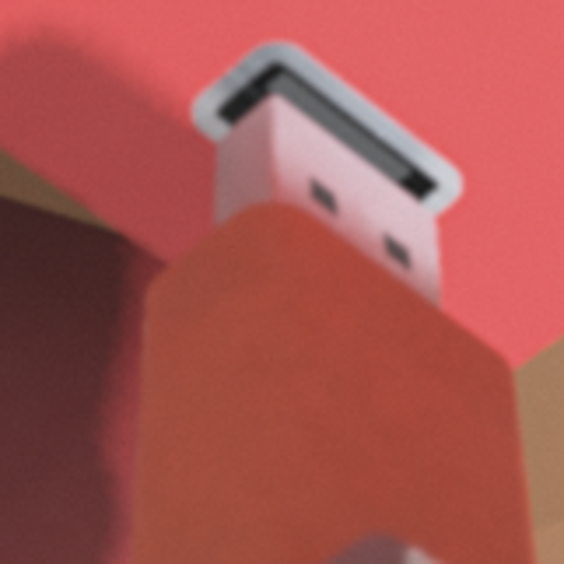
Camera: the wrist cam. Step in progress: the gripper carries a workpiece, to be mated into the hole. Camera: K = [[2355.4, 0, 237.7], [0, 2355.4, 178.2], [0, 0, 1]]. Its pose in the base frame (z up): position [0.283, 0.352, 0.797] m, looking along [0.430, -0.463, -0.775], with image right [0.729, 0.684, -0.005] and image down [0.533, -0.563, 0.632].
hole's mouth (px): [328, 148]
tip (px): [326, 178]
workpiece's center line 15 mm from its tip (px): [333, 375]
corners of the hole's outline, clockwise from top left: [210, 112], [276, 56], [443, 184], [377, 236]
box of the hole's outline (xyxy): [210, 56, 443, 236]
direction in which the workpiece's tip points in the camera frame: [0.01, -0.63, 0.78]
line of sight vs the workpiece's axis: 39 degrees
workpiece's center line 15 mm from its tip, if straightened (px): [334, 376]
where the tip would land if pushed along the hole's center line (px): [325, 150]
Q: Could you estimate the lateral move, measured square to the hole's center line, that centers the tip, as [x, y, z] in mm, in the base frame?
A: [0.0, 0.2, 0.0]
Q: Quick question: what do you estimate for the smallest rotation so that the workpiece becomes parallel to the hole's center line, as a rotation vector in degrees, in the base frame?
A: [0, 0, 0]
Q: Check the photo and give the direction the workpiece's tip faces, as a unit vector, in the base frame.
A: [0.00, 0.00, -1.00]
